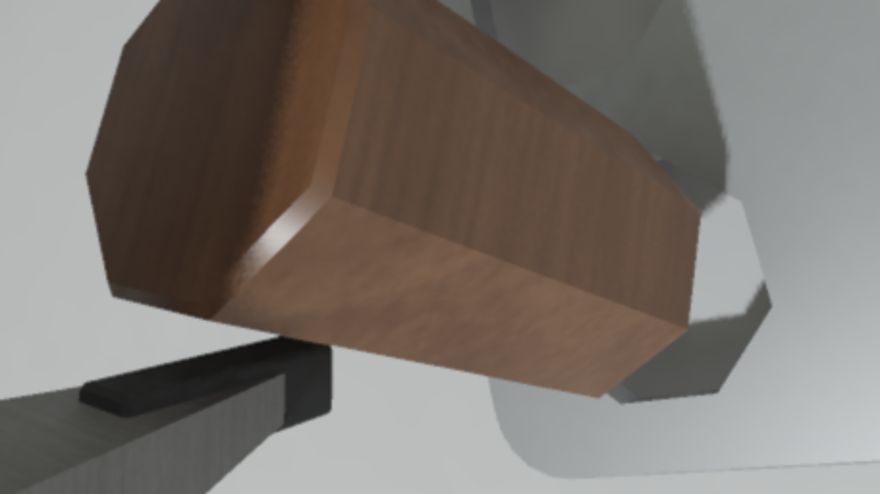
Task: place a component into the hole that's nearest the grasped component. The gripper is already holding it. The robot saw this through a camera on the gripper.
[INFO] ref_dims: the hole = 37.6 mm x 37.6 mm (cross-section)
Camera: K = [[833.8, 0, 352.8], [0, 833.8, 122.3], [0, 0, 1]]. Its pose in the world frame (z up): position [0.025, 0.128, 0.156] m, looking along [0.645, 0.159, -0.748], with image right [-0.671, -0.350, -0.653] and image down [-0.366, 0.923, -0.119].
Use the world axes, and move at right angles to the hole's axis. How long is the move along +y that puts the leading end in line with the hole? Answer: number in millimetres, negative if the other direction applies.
1.9

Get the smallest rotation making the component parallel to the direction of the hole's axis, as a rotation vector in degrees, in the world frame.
[-9, -8, 0]

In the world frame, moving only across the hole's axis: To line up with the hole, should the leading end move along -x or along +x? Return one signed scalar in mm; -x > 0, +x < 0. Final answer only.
3.0

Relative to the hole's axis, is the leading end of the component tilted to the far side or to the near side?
near side

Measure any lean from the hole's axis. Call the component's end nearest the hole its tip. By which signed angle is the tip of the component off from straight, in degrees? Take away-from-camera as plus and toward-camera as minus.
-2°

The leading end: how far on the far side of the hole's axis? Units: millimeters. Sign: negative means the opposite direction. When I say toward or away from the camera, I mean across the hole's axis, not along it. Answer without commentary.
1.6

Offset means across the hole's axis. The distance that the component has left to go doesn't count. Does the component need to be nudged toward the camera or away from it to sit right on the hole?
Toward it

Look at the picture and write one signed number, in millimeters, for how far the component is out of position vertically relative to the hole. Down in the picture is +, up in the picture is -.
-3.1 mm

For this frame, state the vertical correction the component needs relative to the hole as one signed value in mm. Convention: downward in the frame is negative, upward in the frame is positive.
-3.1 mm

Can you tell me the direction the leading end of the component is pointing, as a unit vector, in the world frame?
[-0.13, 0.16, -0.98]

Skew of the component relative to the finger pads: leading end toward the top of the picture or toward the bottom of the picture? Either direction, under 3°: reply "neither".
down

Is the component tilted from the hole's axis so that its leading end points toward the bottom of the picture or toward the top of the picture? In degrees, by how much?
down, 12°

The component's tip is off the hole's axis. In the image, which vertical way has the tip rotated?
Down
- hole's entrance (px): (636, 277)
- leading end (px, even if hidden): (572, 258)
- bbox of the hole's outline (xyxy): [528, 157, 767, 402]
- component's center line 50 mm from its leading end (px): (339, 161)
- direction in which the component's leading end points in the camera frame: [0.67, 0.32, 0.67]
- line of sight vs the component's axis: 31°
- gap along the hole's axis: 18.9 mm
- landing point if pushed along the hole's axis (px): (625, 258)
